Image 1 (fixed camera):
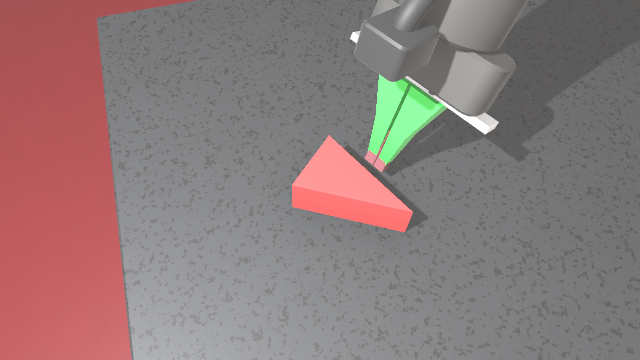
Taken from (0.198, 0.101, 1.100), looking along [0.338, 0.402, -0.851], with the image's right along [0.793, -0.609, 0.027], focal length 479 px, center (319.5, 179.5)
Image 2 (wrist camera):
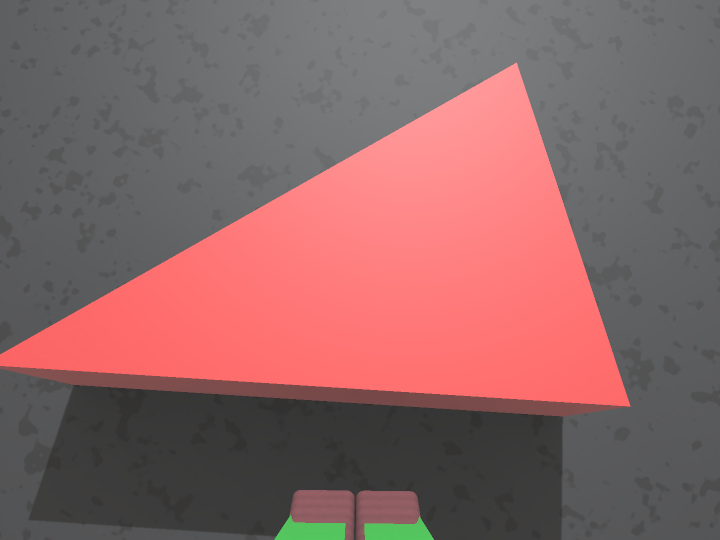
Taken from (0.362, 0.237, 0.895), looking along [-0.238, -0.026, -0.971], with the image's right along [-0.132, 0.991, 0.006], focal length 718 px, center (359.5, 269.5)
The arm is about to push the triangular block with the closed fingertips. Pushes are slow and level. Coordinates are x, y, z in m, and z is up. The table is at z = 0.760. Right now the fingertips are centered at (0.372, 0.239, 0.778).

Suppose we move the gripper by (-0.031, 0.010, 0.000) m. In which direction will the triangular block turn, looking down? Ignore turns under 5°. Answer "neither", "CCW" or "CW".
CCW

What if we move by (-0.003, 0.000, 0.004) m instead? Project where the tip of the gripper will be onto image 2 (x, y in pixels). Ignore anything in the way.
(357, 499)
